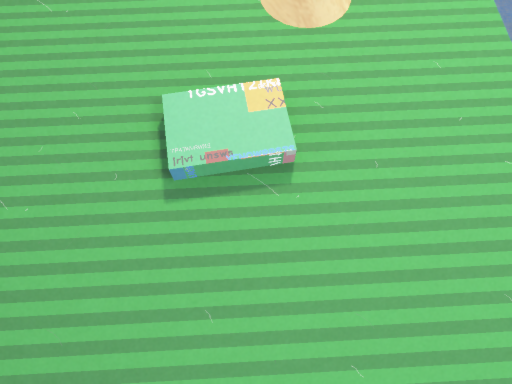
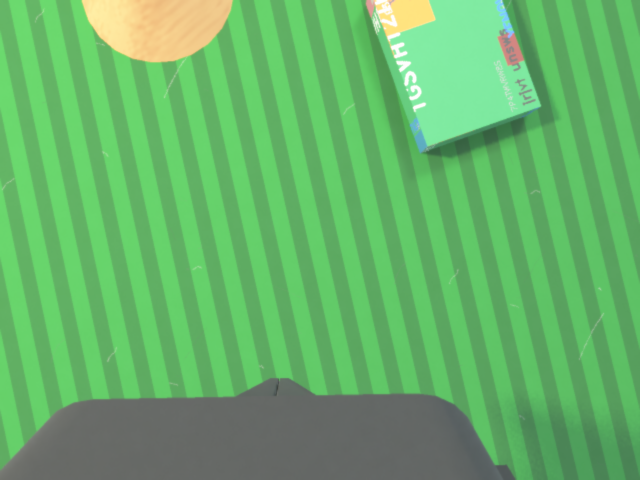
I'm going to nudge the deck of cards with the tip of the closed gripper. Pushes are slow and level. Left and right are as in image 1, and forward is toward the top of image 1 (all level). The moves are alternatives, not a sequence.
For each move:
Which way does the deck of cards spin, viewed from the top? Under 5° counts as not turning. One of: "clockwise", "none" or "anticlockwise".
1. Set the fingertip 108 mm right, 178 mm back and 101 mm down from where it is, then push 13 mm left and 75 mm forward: clockwise
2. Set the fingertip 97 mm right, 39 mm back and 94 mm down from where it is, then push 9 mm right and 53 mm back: anticlockwise
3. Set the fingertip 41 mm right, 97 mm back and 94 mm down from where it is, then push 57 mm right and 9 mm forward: clockwise
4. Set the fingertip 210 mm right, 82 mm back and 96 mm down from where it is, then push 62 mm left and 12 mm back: none
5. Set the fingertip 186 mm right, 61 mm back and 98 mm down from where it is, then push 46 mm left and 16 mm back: anticlockwise
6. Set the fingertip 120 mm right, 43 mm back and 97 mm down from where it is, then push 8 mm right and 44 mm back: clockwise
